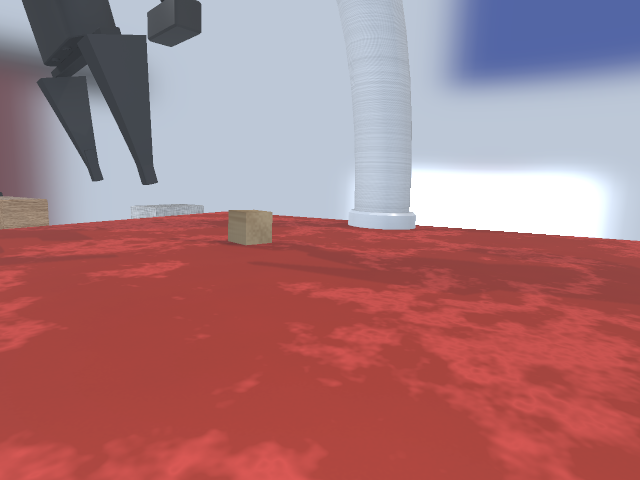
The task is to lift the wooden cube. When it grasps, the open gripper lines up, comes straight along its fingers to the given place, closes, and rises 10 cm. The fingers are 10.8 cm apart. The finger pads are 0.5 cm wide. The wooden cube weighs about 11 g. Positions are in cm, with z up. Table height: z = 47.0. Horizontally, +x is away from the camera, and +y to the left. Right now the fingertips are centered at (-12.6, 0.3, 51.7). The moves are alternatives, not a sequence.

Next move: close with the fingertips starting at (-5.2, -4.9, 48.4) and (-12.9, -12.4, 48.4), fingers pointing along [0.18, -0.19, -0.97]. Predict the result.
It's held firmly, and lifts cleanly.

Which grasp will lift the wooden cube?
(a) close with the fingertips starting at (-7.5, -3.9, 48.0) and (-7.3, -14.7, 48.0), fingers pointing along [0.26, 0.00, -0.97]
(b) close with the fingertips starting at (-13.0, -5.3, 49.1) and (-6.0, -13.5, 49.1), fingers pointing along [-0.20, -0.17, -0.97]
(b)

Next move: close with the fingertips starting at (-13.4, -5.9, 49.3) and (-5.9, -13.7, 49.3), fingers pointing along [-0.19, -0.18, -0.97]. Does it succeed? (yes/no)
yes

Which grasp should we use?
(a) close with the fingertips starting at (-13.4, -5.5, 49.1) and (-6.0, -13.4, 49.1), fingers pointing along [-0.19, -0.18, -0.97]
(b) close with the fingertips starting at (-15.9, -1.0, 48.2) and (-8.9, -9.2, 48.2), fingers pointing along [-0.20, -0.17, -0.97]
(a)

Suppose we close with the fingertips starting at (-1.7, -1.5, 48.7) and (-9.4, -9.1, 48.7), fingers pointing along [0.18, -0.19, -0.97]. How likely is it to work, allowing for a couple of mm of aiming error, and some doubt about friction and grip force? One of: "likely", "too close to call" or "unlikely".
unlikely

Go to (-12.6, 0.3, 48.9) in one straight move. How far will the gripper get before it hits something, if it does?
All the way

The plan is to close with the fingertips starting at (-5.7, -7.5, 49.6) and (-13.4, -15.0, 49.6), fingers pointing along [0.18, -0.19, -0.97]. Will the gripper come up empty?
Yes

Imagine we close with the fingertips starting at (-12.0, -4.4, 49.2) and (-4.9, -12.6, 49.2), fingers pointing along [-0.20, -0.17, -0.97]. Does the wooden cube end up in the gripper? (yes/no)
yes

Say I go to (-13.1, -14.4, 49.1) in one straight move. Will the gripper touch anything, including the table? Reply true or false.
true

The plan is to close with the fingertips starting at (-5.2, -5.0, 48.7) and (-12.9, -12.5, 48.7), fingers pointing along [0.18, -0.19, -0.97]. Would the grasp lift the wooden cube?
Yes

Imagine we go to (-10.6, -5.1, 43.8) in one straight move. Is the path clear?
No.

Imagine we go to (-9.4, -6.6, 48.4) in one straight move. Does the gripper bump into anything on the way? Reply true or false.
false

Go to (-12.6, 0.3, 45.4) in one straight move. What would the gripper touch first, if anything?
The table
